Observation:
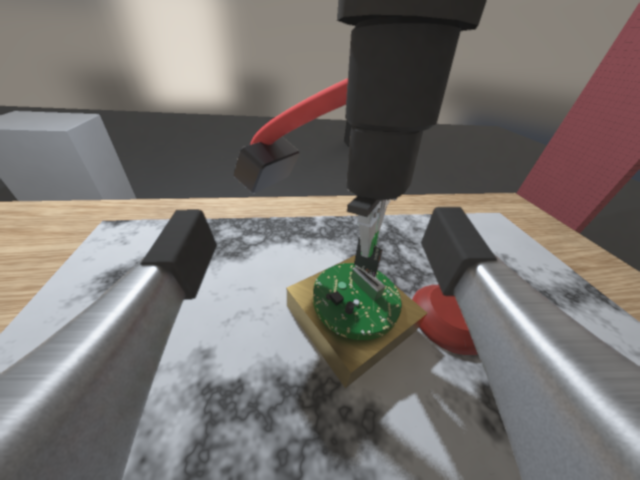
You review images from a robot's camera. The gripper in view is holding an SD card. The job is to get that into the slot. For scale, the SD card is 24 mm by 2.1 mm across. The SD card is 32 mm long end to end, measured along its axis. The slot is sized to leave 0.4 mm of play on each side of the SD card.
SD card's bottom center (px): (364, 270)
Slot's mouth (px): (368, 276)
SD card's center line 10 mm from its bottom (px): (366, 262)
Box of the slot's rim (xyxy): [358, 268, 379, 286]
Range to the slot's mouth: 23.6 cm
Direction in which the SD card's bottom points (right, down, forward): [-0.05, 0.80, 0.59]
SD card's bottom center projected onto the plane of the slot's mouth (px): (364, 272)
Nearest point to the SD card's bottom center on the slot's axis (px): (369, 275)
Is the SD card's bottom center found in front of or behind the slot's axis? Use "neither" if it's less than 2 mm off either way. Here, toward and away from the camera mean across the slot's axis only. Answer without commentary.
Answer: Behind
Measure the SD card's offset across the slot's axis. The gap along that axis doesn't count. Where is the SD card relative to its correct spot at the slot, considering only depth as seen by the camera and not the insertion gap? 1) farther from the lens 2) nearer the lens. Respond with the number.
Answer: 1
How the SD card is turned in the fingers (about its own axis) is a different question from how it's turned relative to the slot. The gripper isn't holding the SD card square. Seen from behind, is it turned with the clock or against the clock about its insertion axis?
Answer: It's turned with the clock.
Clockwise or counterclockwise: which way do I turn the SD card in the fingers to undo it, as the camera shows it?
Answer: counterclockwise
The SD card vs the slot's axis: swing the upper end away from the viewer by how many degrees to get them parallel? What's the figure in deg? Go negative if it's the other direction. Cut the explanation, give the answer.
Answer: -2.0
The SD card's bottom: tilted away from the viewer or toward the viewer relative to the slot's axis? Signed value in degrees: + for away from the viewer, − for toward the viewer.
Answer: -2.0
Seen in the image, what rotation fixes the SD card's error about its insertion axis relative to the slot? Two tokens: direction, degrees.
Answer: clockwise 11.5
